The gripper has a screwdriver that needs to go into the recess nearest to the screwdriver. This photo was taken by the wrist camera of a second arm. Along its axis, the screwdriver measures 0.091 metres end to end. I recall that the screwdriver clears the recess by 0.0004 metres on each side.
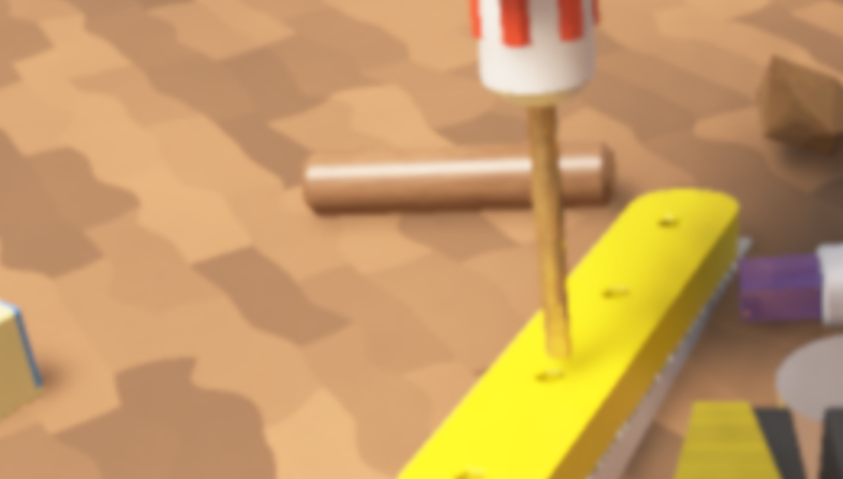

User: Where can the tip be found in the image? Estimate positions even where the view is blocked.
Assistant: (558, 355)
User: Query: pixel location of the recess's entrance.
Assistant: (548, 376)
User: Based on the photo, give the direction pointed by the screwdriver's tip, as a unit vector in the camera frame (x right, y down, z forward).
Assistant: [0.07, 0.88, 0.48]
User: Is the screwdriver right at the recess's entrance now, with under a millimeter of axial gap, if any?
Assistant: No
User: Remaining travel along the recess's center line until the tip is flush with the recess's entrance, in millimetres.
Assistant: 4.1 mm
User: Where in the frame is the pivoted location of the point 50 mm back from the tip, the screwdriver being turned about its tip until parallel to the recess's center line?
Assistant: (537, 55)
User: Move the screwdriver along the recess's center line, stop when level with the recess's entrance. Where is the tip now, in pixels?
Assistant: (560, 377)
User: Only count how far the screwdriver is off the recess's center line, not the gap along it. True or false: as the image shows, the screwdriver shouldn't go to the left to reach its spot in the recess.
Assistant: False
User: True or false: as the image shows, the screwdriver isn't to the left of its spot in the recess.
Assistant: True
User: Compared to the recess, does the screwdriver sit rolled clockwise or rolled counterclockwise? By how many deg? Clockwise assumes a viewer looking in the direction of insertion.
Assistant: Unclear from this view: probably between 4° counterclockwise and 57° counterclockwise. A closer look or another angle would help.
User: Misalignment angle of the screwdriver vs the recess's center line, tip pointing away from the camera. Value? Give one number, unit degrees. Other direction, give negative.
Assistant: 0
